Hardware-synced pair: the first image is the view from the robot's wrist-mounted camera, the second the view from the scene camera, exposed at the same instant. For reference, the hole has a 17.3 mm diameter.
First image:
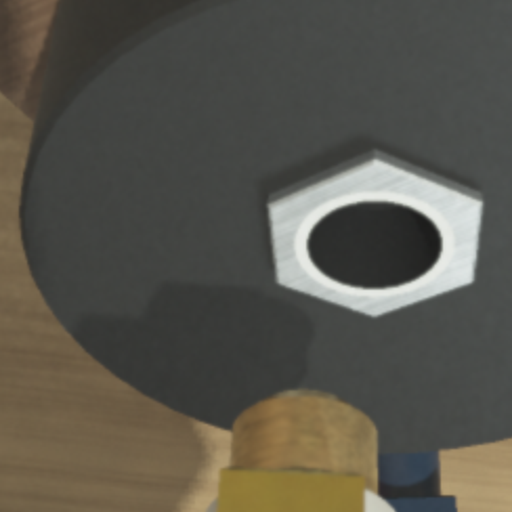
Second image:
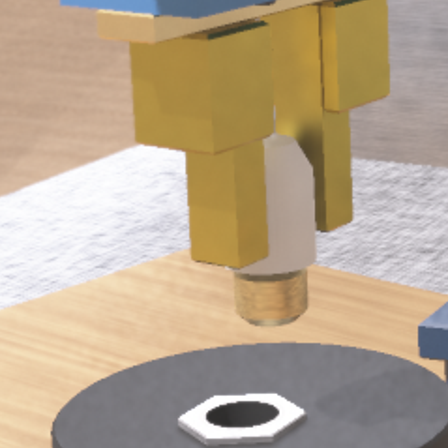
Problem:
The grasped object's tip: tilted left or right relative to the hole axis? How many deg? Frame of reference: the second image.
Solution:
0°
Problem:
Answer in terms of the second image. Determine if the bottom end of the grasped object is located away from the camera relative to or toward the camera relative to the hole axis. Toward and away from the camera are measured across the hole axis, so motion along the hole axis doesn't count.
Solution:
toward
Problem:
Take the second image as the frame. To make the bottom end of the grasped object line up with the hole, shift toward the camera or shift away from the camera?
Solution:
away
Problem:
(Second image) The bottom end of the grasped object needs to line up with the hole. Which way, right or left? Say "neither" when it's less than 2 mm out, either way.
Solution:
left
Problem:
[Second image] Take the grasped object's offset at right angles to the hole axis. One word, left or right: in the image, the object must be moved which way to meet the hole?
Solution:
left
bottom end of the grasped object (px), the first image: (305, 417)
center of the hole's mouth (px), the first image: (374, 246)
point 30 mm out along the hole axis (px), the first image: (374, 452)
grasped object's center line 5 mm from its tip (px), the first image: (303, 453)
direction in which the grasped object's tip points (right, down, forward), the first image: [0.02, -0.85, 0.52]
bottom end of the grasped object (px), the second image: (272, 318)
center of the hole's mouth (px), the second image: (242, 414)
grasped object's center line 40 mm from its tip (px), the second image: (264, 149)
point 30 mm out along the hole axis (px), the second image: (235, 292)
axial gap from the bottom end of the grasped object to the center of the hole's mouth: 24 mm
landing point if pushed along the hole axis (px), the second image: (276, 416)
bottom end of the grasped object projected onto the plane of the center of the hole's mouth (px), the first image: (310, 258)
